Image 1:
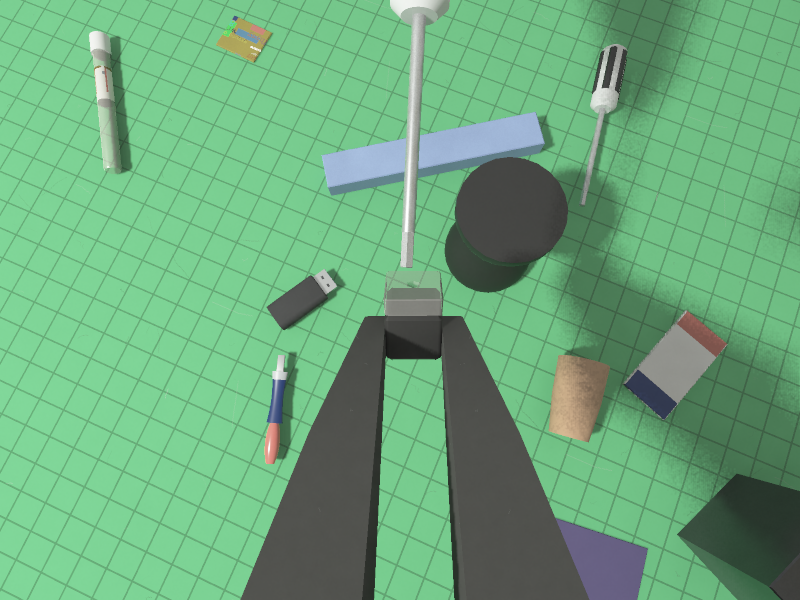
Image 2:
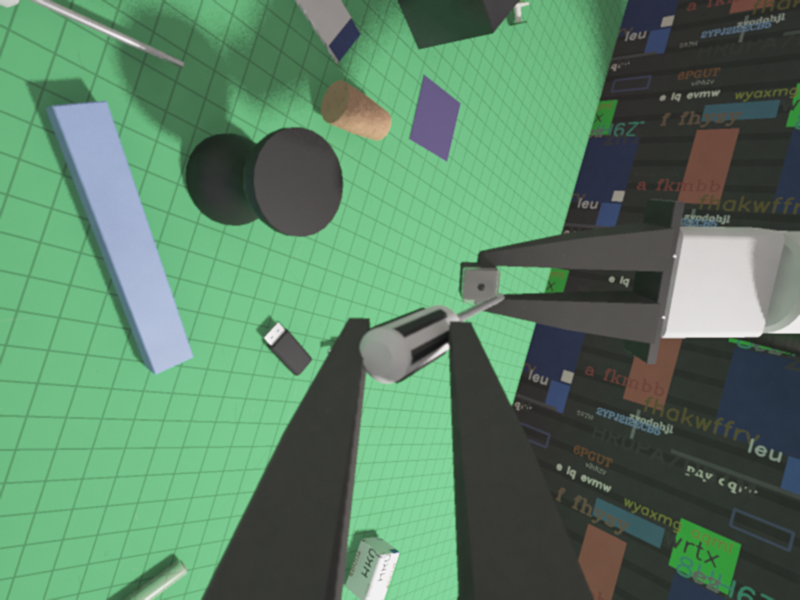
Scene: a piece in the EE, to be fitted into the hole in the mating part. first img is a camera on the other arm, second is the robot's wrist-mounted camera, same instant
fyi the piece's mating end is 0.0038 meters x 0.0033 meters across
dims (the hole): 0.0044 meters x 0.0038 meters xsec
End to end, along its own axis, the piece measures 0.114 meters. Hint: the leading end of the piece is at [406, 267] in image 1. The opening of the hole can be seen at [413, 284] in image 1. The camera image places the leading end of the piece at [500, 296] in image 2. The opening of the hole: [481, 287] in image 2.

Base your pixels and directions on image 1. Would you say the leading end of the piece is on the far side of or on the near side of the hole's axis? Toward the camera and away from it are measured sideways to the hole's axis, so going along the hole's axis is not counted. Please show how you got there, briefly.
Image 1: tip at [406, 267], hole at [413, 284]
Image 2: tip at [500, 296], hole at [481, 287]
Let g be the gap along the axis, d the offset away from image 1's camera, and s the offset to the right in image 1
s ≈ -2.0 mm
In image 1 it looks 4.8 mm out along the axis: 0.87 g + 0.5 d = 4.8
In image 2 it looks 5.9 mm across the axis (right is positive): -0.84 d + 0.54 s = 5.9
Solving: g = 10.3 mm, d = -8.3 mm
=> near side
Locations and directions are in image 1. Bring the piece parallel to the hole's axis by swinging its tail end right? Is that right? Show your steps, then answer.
Tip at [406, 267]
50 mm back along its center line: [415, 87]
If it were straight, that would be at [404, 74]
The difference has a component of 11.3 px right
At about 3.95 px/mm, that's 11.3 / 3.95 = 2.9 mm
Its tail end leans asin(2.9 / 50) = 3° that way, so its tip points left
=> no
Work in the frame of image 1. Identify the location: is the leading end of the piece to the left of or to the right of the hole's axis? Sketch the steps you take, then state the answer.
Tip at [406, 267], hole at [413, 284]
Gap along the axis ≈ 10.3 mm
Pushed straight in, it lands at [406, 298]
Its miss has a component of 6.6 px left
Scale that way ≈ 3.29 px/mm
Offset = 6.6 / 3.29 = 2.0 mm
=> left
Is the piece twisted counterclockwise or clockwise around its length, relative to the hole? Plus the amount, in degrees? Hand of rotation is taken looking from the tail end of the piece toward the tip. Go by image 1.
Hard to tell from this view: somewhere between 16° clockwise and 15° counterclockwise. A closer look or another angle would help.
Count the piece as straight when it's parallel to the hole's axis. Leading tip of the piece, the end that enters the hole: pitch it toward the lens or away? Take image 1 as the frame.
Away
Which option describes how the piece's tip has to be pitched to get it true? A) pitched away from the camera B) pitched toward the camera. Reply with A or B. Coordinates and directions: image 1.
A
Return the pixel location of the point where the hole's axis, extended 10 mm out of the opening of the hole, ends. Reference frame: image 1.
[413, 255]
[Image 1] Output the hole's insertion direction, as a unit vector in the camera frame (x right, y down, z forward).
[0.02, 0.85, 0.53]
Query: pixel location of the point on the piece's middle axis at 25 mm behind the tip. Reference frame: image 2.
[483, 305]
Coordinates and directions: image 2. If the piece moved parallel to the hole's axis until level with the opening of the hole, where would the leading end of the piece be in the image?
[497, 291]
